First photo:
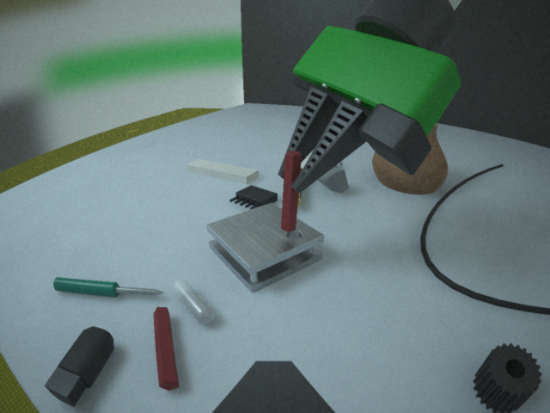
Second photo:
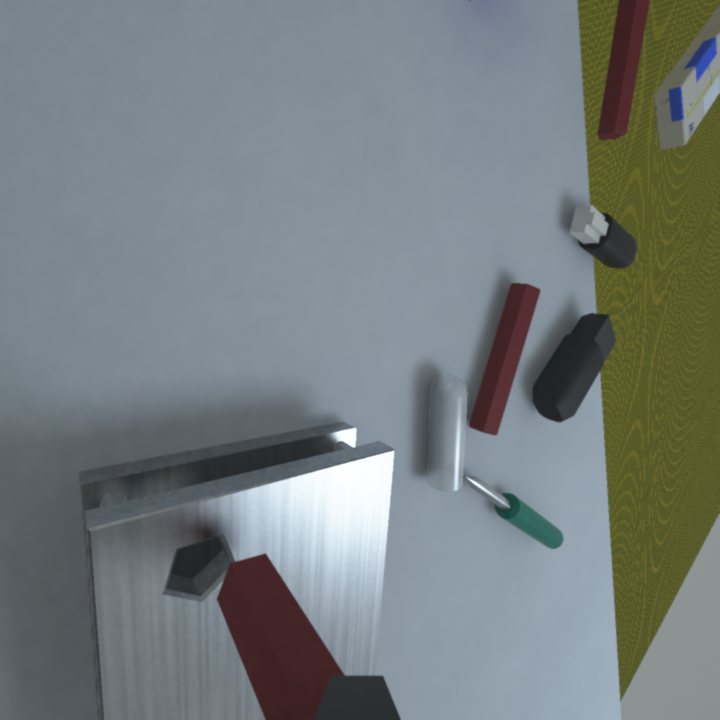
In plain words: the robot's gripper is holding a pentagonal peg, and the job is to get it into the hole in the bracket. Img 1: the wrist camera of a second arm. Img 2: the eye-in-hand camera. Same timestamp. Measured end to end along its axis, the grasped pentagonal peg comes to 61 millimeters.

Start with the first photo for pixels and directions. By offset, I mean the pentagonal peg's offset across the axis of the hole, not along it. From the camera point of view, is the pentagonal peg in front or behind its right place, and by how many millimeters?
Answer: In front, 4.0 mm
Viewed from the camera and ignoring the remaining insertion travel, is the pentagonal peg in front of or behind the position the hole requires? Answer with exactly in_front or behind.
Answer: in_front
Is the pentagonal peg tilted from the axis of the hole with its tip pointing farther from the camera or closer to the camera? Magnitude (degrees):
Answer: Closer, 1°
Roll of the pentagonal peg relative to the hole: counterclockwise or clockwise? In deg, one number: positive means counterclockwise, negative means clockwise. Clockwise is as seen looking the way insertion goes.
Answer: -3
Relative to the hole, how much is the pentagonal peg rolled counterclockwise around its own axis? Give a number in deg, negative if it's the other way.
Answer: -3
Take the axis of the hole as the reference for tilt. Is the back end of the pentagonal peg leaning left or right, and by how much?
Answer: Right, 3°
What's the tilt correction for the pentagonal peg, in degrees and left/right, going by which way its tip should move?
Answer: 3° right
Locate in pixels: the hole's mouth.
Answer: (294,234)
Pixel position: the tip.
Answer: (288,228)
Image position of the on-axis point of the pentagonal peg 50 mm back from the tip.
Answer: (292,167)
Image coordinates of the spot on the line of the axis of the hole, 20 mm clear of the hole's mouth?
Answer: (294,212)
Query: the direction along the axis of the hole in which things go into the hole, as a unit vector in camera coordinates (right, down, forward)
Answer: [0.02, 0.89, 0.46]
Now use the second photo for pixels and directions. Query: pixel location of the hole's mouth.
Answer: (201,569)
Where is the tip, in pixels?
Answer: (246,578)
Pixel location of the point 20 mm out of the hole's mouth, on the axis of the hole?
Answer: (237,641)
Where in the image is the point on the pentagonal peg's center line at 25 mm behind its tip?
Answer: (301,683)
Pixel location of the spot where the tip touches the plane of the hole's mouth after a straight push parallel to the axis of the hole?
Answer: (232,557)
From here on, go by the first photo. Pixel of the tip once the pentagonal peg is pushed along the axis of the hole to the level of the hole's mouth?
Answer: (288,237)
